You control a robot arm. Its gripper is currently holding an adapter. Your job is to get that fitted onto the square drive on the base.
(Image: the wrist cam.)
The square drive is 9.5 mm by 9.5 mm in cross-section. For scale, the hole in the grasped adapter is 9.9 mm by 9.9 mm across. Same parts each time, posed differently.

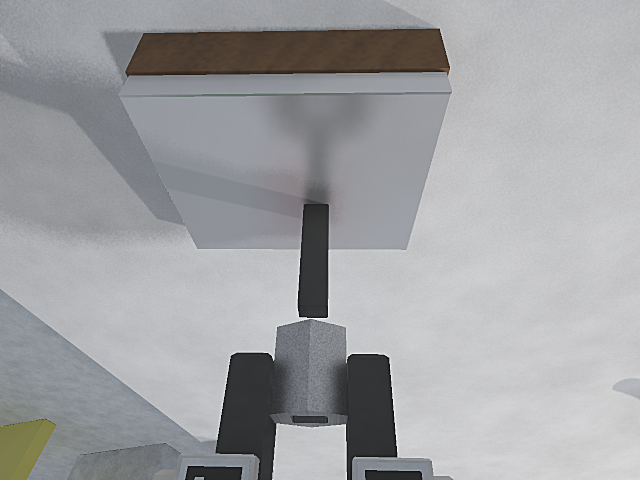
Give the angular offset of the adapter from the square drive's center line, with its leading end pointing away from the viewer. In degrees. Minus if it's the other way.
0
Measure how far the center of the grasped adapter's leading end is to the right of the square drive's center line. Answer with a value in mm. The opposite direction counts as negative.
0
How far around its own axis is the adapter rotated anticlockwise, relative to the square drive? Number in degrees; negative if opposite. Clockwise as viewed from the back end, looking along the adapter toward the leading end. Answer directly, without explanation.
0
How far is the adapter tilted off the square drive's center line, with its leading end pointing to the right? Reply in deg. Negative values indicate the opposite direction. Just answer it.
0
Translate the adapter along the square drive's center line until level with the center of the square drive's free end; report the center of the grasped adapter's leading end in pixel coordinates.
(313, 311)
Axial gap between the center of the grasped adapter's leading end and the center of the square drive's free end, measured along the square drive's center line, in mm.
7 mm

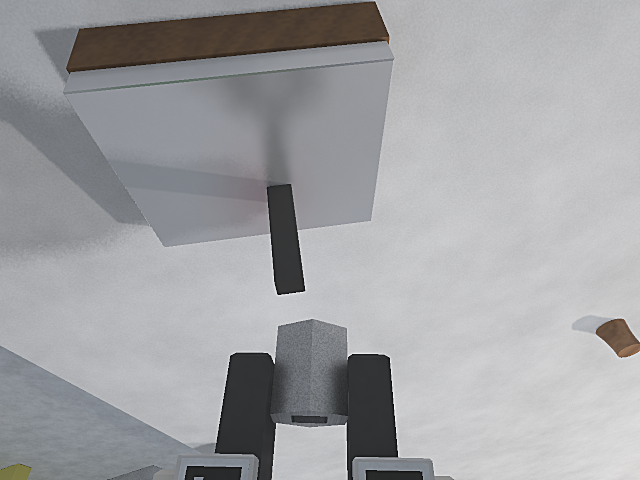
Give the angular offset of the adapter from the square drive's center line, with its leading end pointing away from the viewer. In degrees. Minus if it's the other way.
1
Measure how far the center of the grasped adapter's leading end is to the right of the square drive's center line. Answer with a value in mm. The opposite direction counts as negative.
5
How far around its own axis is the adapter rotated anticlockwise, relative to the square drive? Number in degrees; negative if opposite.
-3
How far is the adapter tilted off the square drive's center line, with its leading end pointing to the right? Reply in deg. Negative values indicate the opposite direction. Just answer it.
9
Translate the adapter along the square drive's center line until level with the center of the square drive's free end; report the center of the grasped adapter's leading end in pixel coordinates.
(306, 287)
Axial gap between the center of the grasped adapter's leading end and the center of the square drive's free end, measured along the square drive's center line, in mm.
16 mm

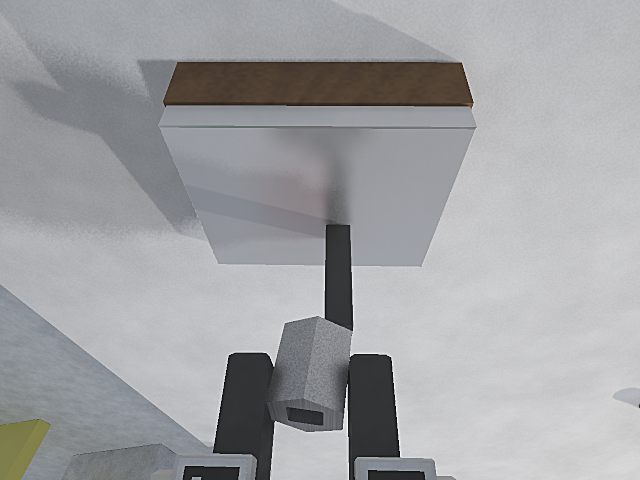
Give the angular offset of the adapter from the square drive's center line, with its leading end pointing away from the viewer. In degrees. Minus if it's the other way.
10
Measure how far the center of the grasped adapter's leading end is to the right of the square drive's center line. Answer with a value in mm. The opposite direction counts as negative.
-6
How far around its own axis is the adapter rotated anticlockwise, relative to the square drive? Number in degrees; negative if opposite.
1
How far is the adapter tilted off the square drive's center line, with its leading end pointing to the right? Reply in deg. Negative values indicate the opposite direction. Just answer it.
7
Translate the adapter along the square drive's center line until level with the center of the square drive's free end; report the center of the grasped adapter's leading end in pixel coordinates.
(318, 321)
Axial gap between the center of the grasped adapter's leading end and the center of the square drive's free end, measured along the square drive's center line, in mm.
5 mm

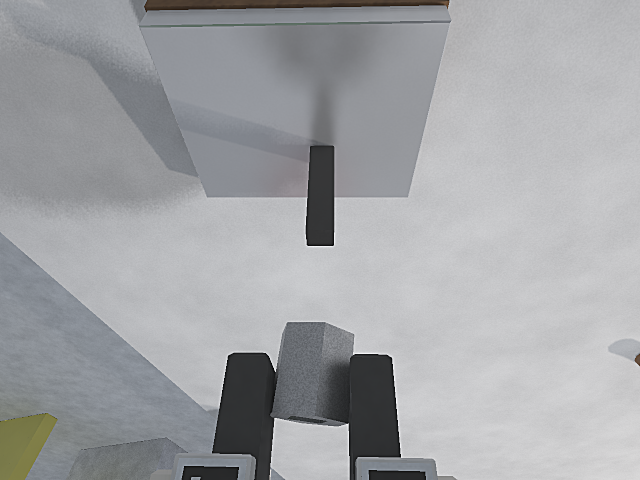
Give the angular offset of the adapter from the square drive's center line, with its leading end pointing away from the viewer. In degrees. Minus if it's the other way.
-4
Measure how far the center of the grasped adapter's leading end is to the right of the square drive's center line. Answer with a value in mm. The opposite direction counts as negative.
0
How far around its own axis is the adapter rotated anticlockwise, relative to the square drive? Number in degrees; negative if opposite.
-13
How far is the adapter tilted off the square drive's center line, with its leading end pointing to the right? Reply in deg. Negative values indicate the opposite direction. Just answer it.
5
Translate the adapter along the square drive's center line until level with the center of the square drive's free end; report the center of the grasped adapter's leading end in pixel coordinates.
(319, 250)
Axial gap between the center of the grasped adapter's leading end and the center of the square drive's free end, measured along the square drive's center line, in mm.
31 mm

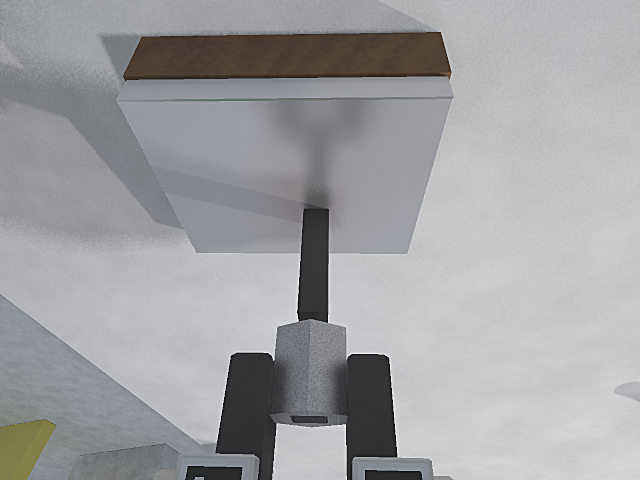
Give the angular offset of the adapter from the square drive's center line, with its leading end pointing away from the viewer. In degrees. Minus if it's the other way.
0
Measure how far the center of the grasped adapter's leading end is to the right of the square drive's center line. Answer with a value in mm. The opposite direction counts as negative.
0
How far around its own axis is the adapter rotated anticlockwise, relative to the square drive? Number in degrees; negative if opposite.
0
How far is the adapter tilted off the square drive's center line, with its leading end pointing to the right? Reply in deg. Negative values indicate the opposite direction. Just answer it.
0
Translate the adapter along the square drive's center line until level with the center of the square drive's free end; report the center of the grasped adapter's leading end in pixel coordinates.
(313, 317)
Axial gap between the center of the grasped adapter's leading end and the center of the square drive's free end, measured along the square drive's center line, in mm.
5 mm
